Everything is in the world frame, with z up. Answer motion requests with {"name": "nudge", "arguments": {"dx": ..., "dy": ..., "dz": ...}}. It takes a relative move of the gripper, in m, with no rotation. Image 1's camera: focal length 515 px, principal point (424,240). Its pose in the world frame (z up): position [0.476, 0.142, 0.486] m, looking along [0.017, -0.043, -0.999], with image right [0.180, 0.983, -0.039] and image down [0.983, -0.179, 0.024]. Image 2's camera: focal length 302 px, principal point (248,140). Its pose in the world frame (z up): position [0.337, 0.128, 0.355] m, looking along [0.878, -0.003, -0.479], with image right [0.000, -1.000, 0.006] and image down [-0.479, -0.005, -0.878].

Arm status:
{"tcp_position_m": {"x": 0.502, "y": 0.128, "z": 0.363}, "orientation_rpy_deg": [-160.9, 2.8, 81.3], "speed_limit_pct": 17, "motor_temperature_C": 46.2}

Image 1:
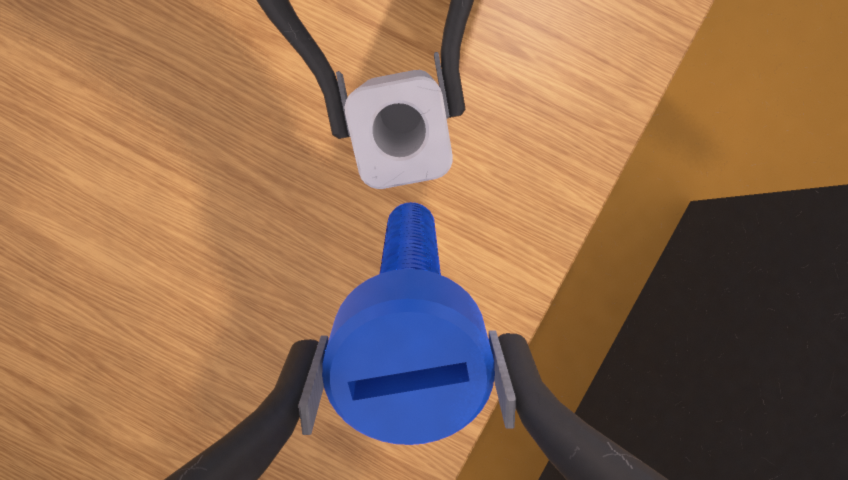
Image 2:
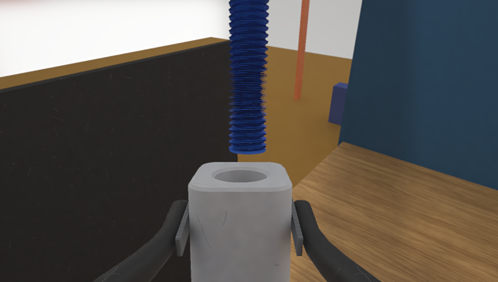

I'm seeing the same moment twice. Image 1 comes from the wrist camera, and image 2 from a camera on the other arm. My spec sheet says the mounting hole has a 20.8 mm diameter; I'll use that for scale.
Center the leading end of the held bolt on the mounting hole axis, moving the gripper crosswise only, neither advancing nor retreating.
{"name": "nudge", "arguments": {"dx": -0.035, "dy": 0.003, "dz": 0.012}}
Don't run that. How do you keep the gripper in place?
{"name": "nudge", "arguments": {"dx": 0.000, "dy": 0.000, "dz": 0.000}}
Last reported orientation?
[-160.9, 2.8, 81.3]
